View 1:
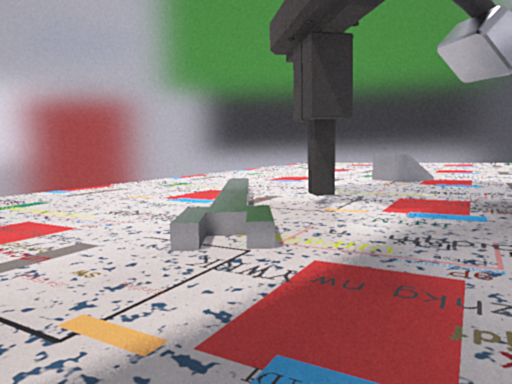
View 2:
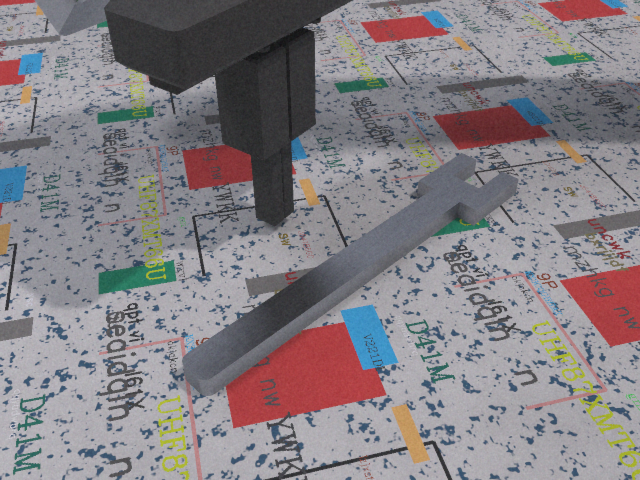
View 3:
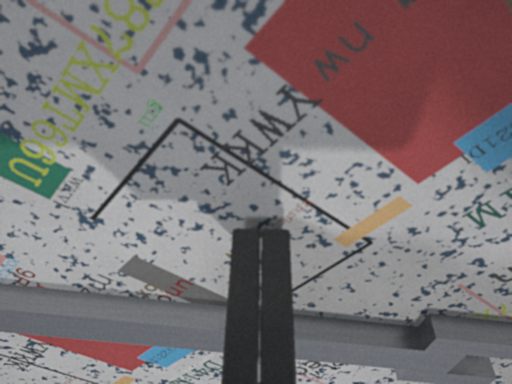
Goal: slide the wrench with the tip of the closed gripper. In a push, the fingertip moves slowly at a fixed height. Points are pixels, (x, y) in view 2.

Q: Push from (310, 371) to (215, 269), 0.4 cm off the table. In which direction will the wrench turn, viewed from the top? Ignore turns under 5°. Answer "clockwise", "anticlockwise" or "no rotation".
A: clockwise
